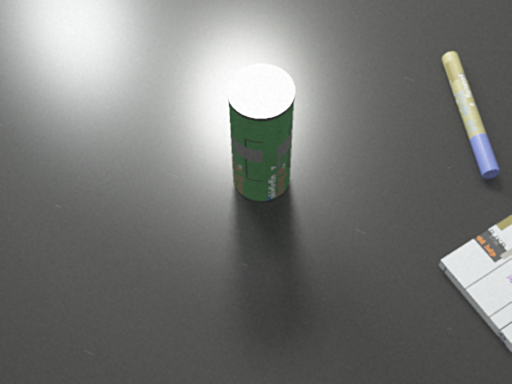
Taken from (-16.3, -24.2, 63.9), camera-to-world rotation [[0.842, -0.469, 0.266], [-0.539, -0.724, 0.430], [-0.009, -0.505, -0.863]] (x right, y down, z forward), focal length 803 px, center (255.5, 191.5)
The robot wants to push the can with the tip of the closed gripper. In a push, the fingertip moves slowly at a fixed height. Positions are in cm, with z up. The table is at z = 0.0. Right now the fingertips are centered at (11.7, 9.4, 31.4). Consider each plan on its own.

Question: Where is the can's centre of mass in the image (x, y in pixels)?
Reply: (261, 138)

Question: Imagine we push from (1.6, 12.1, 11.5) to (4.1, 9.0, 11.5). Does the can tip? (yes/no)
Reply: yes

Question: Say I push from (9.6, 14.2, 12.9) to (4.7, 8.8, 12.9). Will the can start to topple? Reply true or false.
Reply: true
